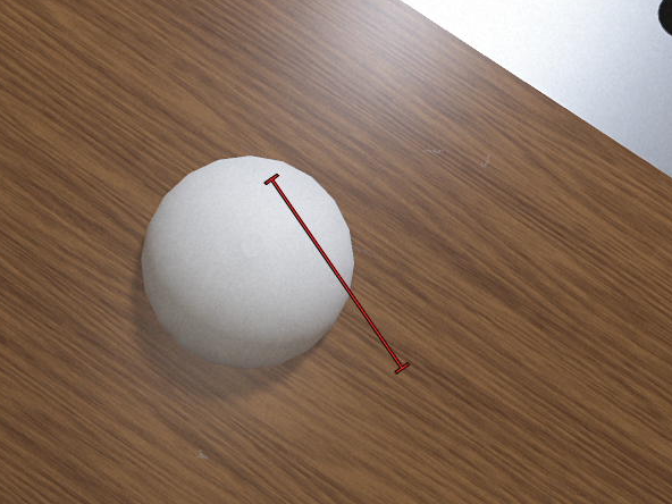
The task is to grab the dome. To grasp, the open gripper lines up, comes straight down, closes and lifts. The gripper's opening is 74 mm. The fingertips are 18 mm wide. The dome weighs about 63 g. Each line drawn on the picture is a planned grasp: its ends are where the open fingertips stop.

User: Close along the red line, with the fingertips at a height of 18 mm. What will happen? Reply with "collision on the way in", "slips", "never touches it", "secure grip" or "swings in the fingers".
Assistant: collision on the way in
